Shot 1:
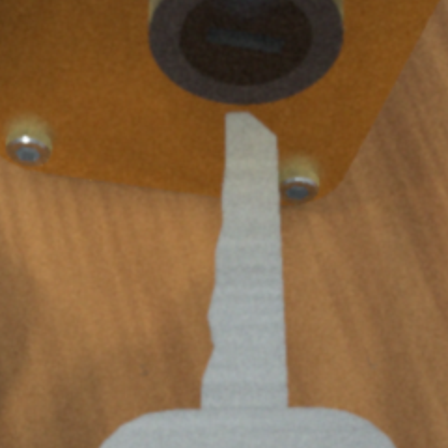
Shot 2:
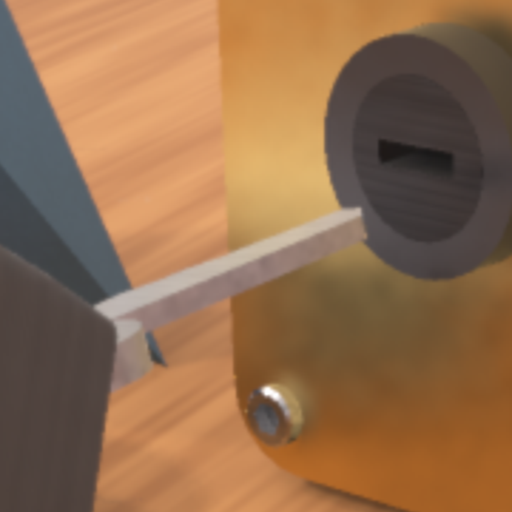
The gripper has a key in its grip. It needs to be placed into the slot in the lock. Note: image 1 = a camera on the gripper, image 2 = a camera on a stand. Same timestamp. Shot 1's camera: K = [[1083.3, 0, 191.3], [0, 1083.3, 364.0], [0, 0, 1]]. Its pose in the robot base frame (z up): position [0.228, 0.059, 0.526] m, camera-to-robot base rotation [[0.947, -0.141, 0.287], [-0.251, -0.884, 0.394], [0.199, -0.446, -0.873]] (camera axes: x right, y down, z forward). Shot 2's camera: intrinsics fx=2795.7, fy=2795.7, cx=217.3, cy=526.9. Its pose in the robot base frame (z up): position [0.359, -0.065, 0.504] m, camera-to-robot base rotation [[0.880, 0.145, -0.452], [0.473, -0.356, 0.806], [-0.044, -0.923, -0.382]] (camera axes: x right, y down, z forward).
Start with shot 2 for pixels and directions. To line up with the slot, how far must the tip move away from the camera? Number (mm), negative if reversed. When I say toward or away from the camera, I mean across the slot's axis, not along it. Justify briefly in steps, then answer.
Shot 2: tip at (352, 220), slot at (416, 158)
Shot 1: tip at (237, 118), slot at (245, 39)
Let g be the gap along the axis, d the offset away from shot 2's camera, and s the offset downward in shot 2
s ≈ 2.9 mm
In shot 2 it looks 6.1 mm out along the axis: 0.68 g + 0.73 d - 0.01 s = 6.1
In shot 1 it looks -0.8 mm across the axis (right is positive): -0.99 d + 0.16 s = -0.8
Solving: g = 7.6 mm, d = 1.3 mm
=> -1.3
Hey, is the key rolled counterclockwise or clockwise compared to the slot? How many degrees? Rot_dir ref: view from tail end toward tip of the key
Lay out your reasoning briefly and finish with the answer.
Across its tip, its midline runs from (349, 208) to (355, 232)
Matched to the slot, that would run from (352, 209) to (353, 231)
So it's rolled about 14° counterclockwise
=> 14° counterclockwise
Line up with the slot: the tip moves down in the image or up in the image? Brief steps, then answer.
Tip at (352, 220), slot at (416, 158)
Gap along the axis ≈ 7.6 mm
Pushed straight in, it lands at (416, 198)
Its miss has a component of 37.5 px down in the image
Scale that way ≈ 12.74 px/mm
Offset = 37.5 / 12.74 = 2.9 mm
=> up
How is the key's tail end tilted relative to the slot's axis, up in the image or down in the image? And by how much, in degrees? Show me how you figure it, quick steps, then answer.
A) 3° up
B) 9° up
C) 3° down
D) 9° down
Tip at (352, 220)
20 mm back along its center line: (175, 294)
If it were straight, that would be at (168, 283)
The difference has a component of 11.8 px down in the image
At about 13.81 px/mm, that's 11.8 / 13.81 = 0.9 mm
Its tail end leans asin(0.9 / 20) = 3° that way, so its tip points up in the image
=> C
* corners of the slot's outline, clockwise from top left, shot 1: (210, 25), (285, 38), (280, 53), (205, 40)
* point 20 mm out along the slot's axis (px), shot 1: (245, 201)
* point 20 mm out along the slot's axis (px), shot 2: (240, 217)
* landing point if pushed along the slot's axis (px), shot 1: (237, 61)
